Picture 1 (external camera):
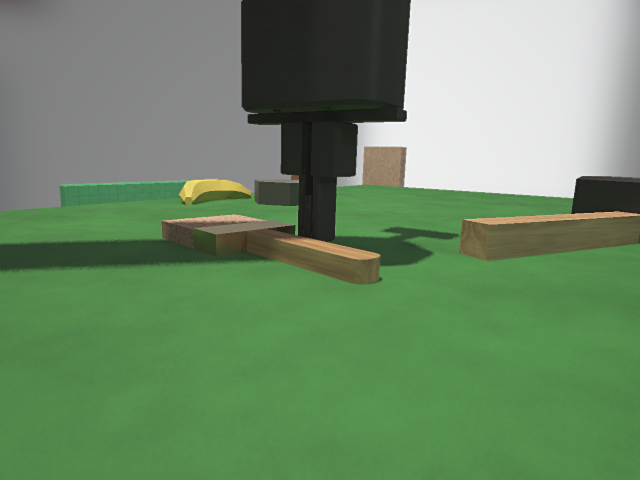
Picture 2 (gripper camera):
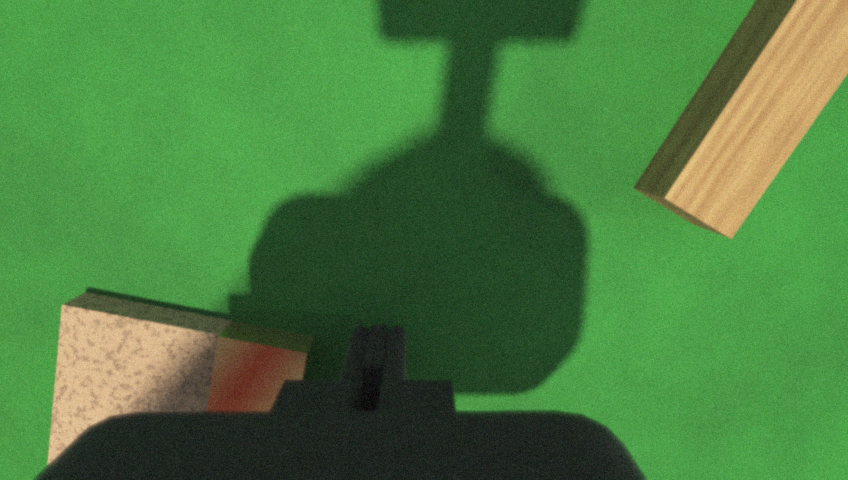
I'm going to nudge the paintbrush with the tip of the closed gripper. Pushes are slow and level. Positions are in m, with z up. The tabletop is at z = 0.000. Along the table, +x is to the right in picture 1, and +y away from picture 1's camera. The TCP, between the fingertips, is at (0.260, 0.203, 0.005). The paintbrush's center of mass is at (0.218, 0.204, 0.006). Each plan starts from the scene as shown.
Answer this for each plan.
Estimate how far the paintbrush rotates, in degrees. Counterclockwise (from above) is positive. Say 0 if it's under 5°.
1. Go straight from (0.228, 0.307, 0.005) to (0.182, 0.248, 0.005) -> 18
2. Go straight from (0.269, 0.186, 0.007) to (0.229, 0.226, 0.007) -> 16
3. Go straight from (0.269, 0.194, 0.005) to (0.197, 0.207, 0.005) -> 0
